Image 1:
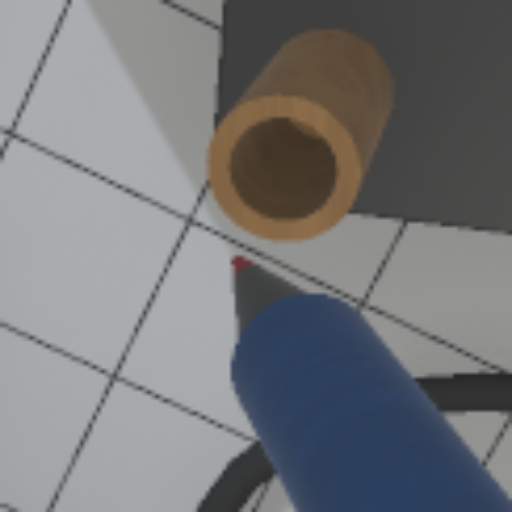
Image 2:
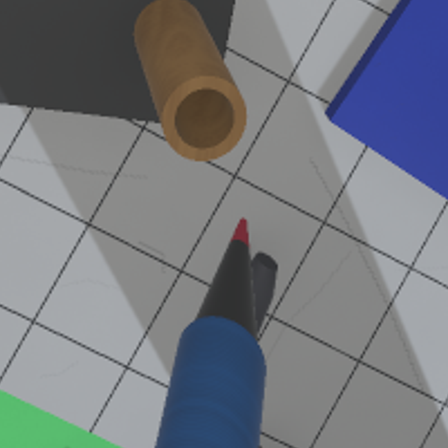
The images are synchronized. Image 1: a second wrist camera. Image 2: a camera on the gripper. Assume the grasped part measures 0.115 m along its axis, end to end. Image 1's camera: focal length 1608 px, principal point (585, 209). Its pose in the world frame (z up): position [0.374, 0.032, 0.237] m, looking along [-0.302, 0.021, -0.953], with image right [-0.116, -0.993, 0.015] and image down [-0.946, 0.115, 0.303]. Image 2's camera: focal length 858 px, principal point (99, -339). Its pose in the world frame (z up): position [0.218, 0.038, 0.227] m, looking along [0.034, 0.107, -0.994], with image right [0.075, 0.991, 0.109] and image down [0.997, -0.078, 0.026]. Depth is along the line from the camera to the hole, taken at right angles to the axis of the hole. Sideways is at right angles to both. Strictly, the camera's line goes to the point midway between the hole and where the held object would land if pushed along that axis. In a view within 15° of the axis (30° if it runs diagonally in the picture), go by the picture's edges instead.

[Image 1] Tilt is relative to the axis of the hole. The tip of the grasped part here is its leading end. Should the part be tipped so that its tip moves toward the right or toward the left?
Its tip should move toward the right.
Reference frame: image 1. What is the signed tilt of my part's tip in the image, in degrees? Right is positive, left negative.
-18°
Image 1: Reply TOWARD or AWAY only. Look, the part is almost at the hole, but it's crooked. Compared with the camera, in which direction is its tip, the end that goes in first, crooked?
AWAY
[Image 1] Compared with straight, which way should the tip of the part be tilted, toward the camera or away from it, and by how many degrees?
Toward the camera, 13°
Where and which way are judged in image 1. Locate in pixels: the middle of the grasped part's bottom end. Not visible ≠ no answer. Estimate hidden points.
(237, 261)
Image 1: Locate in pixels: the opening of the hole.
(283, 169)
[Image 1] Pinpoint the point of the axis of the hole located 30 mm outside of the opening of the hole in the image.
(235, 250)
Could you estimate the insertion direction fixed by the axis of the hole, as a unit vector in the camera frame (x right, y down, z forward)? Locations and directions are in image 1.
[-0.01, -0.30, 0.95]
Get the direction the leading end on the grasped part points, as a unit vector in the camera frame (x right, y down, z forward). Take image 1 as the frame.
[-0.38, -0.26, 0.89]
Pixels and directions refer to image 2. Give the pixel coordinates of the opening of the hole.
(204, 118)
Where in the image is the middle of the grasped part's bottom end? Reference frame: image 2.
(243, 221)
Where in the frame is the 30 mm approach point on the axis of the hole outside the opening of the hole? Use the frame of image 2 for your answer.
(243, 211)
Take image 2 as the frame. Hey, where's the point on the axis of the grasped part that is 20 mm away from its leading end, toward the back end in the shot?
(229, 306)
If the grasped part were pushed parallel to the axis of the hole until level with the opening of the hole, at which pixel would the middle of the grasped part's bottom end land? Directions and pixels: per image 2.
(201, 118)
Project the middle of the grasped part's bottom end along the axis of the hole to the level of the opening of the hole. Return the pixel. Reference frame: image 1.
(289, 171)
